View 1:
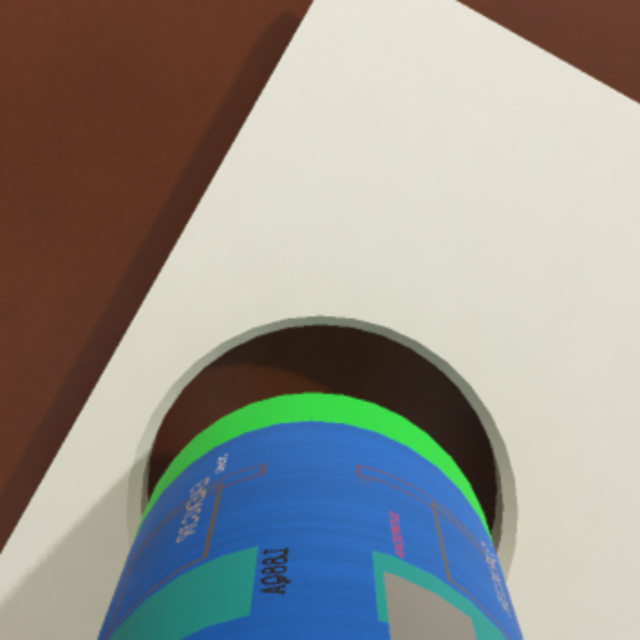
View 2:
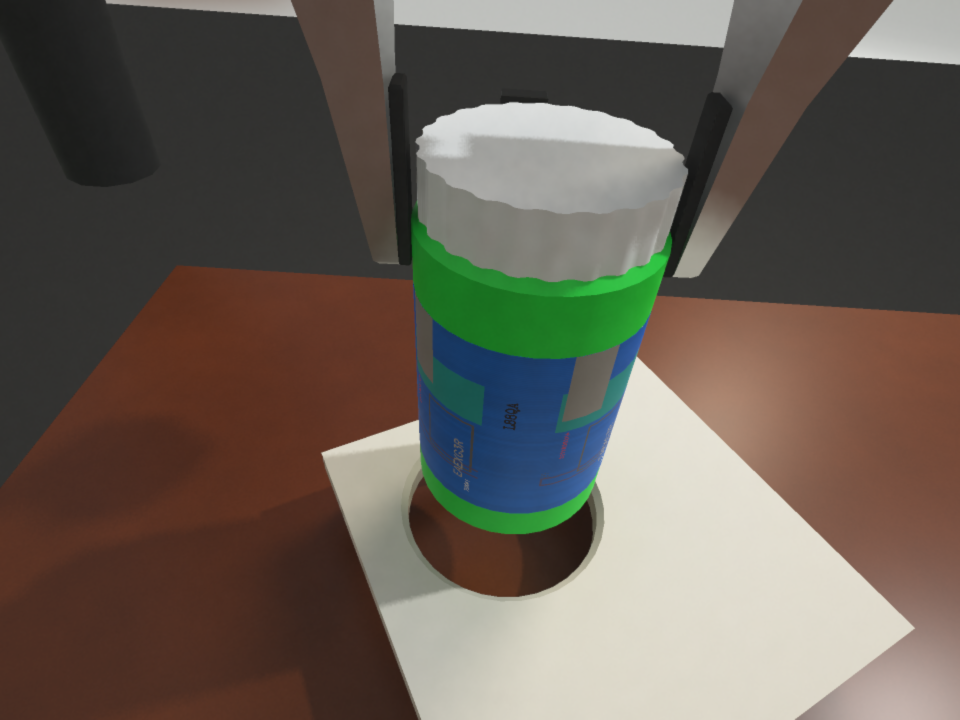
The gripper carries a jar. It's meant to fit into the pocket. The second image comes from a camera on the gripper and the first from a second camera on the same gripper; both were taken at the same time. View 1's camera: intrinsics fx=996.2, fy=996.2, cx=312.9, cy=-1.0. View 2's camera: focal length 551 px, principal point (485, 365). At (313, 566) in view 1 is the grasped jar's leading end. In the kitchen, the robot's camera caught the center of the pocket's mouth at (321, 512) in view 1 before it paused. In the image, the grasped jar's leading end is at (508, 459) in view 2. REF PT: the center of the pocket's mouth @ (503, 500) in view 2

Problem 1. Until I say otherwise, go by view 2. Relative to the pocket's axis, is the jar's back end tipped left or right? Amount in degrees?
0.0°
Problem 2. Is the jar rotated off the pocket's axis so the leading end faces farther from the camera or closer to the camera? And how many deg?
Farther, 0.1°
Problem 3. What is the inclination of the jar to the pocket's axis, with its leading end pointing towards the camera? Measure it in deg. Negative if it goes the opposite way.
-0.1
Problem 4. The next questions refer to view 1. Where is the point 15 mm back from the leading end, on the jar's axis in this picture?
(312, 631)
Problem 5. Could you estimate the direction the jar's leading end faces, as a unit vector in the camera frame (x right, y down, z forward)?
[0.01, 0.02, 1.00]
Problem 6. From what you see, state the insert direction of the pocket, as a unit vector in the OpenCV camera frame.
[0.01, 0.02, 1.00]
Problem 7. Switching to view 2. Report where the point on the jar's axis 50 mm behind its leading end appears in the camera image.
(526, 325)
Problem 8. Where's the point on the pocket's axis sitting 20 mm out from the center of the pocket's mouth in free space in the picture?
(508, 461)
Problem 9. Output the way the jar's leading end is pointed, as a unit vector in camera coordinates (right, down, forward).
[-0.06, 0.73, 0.68]
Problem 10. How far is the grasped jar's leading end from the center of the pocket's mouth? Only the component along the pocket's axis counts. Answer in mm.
18.7 mm
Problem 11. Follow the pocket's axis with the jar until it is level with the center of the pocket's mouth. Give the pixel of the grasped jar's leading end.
(503, 495)
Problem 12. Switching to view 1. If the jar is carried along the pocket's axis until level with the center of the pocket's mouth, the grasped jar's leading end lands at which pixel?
(315, 502)
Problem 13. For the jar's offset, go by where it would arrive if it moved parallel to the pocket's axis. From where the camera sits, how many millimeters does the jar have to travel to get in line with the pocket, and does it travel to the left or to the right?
1.0 mm, to the right
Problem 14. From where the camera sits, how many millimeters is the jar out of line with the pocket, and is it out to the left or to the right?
1.0 mm, to the left
